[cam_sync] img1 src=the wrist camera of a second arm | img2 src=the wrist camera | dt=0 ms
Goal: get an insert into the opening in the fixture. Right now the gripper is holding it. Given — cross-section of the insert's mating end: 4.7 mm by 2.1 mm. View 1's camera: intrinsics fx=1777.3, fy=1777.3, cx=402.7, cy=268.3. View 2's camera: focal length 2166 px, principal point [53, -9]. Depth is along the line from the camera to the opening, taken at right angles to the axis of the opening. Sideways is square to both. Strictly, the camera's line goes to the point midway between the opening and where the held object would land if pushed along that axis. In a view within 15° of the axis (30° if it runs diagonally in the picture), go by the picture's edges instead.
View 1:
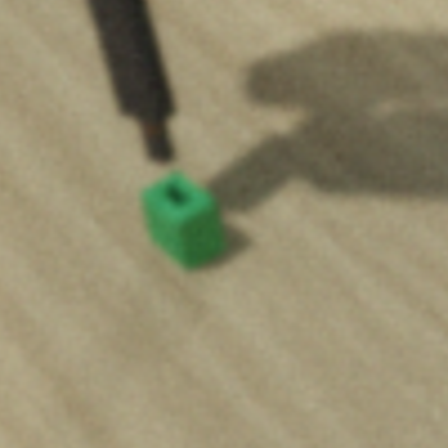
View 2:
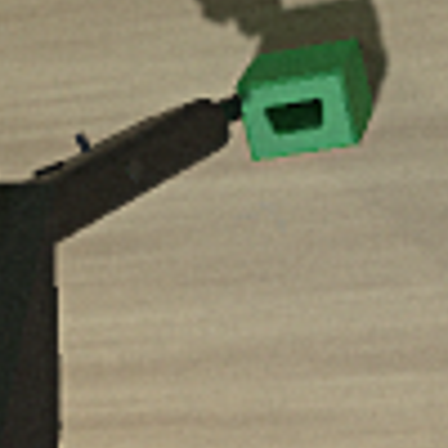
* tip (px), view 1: [162, 160]
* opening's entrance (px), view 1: [176, 194]
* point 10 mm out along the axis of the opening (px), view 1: [164, 140]
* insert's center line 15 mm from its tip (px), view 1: [134, 62]
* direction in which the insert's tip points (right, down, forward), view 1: [0.18, 0.85, 0.50]
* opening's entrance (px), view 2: [295, 117]
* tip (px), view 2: [222, 112]
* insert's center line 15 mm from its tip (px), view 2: [132, 161]
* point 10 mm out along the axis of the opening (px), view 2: [275, 155]
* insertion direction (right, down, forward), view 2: [0.27, -0.25, 0.93]
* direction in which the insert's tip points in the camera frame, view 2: [0.53, -0.21, 0.82]
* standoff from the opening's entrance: 1.4 mm
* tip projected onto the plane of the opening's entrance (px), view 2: [225, 107]
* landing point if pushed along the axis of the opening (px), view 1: [163, 167]

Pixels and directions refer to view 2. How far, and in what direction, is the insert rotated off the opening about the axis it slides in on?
13 degrees counterclockwise

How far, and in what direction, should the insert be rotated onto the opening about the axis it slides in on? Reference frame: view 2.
13 degrees clockwise

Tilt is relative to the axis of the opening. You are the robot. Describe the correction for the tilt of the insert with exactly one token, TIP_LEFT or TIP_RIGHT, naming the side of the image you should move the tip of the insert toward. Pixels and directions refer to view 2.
TIP_LEFT

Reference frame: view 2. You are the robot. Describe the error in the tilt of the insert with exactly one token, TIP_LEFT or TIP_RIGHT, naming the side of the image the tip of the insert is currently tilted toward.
TIP_RIGHT

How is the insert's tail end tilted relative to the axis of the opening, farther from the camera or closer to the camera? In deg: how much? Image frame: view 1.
16° farther

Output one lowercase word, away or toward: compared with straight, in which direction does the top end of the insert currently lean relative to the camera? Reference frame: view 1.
away

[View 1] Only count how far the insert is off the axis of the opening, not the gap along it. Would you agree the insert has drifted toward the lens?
No

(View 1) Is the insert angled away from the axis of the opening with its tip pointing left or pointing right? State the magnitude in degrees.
3° right

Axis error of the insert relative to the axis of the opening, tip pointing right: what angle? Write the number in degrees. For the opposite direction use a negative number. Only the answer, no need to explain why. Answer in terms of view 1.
3
